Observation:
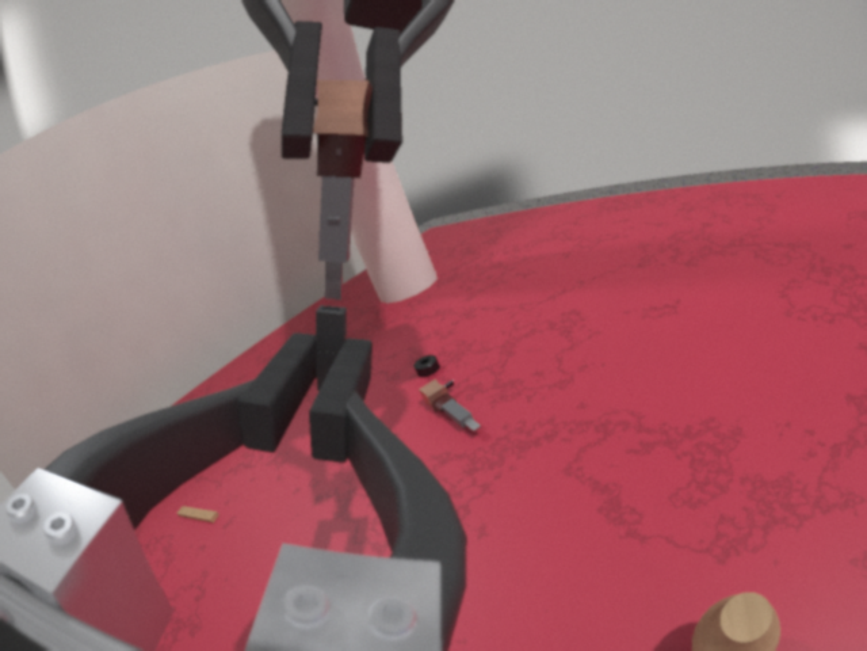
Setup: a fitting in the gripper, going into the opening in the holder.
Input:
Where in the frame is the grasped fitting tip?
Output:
(333, 298)

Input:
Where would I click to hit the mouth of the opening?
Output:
(331, 308)

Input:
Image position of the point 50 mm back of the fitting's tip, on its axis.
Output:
(344, 103)

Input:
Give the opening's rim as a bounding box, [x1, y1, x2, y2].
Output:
[322, 306, 340, 310]

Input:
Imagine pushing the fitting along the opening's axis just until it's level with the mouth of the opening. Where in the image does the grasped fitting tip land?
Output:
(333, 307)

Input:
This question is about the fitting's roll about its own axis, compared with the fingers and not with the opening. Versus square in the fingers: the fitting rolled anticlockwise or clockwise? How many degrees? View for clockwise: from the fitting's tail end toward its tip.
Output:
Hard to tell from this view: somewhere between 44 degrees clockwise and 5 degrees clockwise. I'd look again from closer, or from another side.

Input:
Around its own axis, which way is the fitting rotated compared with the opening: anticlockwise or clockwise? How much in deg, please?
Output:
Hard to tell from this view: probably between 21 degrees clockwise and 18 degrees anticlockwise. I'd look again from closer, or from another side.

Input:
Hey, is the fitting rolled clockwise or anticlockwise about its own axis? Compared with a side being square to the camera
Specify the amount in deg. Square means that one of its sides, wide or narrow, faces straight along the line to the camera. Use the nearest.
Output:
Hard to tell from this view: probably between 43 degrees clockwise and 5 degrees clockwise. I'd look again from closer, or from another side.
